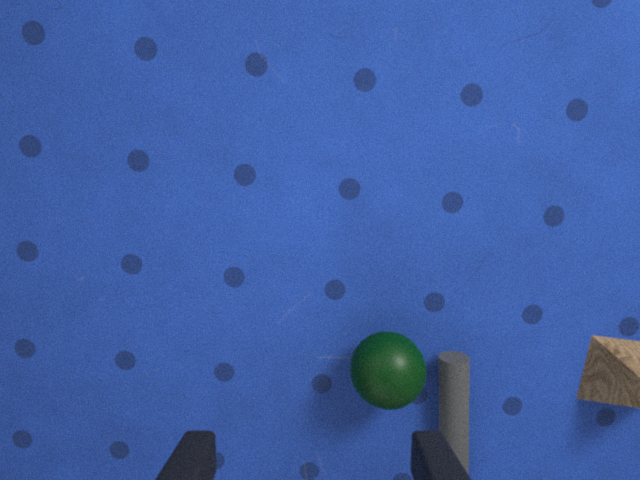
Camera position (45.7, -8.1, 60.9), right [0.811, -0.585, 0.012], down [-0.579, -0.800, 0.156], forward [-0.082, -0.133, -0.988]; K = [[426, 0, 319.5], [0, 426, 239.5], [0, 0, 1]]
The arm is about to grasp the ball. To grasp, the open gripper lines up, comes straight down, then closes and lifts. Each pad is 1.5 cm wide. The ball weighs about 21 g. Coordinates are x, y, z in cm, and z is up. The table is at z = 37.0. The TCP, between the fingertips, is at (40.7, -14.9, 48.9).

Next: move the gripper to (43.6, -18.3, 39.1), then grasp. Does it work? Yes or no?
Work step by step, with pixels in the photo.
Open fingertips: (340, 351) and (450, 351)
Their height above the table: 2.1 cm
Way in: clear.
The fingers overlap it by 2.0 cm from their tips.
Width at the pads: 3.8 cm
Once gripped, the pads press on it about 20° from head-on.
Weight: about 21 g
Center of mass: (387, 369), 1.1 cm horizontally from the middle of where it's gripped
The pads can hold that.
Answer: Yes
